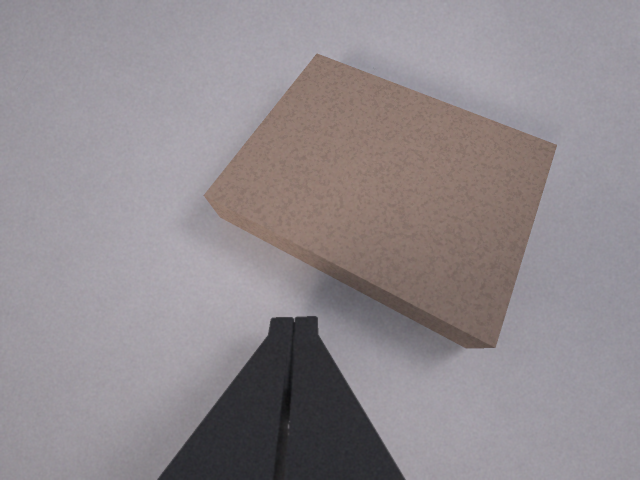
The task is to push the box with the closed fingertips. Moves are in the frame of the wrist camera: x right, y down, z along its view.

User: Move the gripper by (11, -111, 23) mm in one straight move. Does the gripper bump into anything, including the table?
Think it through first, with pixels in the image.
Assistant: Path of the gripper's tip: (295, 331) to (321, 87)
Height above the table: 15 mm to 34 mm
After 27 mm, a finger hits the box at (322, 257).
Answer: Yes
